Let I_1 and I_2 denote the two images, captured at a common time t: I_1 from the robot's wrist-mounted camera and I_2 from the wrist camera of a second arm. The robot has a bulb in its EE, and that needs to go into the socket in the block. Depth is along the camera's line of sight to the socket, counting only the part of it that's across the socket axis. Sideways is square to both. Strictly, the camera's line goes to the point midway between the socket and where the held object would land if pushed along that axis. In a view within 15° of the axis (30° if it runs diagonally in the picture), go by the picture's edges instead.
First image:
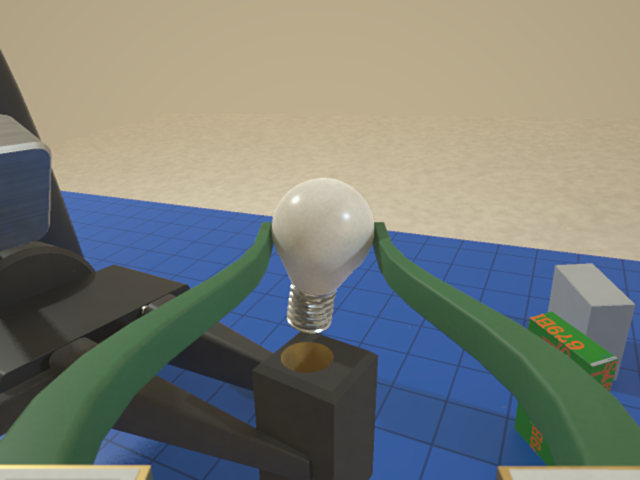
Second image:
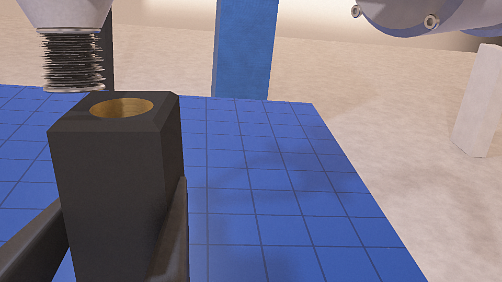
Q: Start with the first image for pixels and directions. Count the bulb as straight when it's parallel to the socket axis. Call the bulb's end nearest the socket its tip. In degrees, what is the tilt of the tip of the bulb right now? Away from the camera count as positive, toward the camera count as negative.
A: +5°
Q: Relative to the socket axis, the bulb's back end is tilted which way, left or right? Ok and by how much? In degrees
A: Right, 8°
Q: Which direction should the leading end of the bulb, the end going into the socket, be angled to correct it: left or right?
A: right
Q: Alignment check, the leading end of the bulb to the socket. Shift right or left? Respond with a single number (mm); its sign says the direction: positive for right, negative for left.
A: -1
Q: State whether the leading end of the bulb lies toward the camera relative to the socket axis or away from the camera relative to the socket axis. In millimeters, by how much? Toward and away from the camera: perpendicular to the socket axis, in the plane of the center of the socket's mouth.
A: Away, 10 mm
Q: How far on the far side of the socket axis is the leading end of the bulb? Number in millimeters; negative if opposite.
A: 10
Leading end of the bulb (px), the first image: (308, 320)
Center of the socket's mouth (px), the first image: (307, 356)
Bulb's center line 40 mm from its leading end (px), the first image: (327, 199)
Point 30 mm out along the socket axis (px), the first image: (305, 262)
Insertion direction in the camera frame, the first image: [0.01, 0.93, 0.36]
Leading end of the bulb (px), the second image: (75, 90)
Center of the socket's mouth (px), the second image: (122, 107)
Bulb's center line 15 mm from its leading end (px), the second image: (68, 23)
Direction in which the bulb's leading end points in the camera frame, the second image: [0.01, 0.97, 0.23]
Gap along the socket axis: 6 mm
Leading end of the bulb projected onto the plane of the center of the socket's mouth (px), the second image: (79, 114)
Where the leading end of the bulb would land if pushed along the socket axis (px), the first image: (308, 337)
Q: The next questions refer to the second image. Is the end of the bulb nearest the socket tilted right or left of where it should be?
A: left
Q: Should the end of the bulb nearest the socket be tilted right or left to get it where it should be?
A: right
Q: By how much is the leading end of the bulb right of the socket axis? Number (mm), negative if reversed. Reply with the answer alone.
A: -10
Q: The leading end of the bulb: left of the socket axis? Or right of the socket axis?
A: Left
